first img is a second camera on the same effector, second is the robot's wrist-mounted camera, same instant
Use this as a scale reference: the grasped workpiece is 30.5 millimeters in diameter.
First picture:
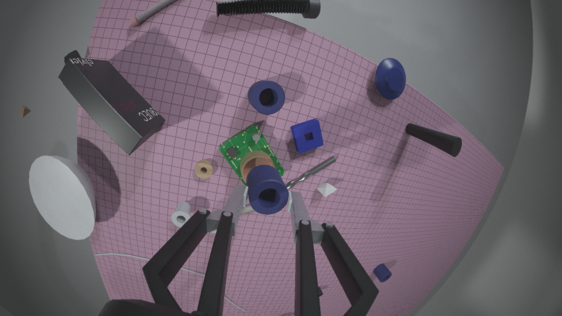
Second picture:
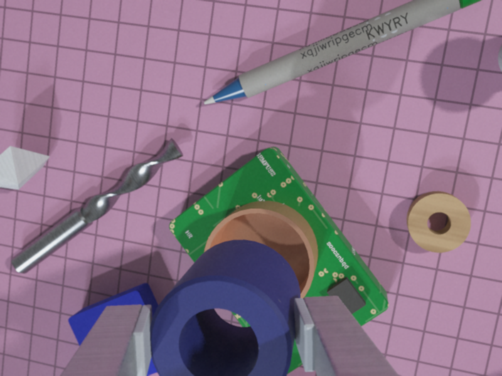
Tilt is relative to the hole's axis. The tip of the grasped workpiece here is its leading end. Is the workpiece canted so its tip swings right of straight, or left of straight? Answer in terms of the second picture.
Left
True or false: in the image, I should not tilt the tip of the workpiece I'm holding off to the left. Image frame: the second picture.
True
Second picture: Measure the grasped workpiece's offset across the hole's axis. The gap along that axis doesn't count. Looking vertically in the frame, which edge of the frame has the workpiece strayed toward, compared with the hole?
The bottom edge
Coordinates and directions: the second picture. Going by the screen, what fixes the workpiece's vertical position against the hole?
Bring it higher
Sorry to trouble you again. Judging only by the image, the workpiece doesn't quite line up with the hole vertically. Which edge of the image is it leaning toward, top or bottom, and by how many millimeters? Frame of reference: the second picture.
Bottom, 2.3 mm
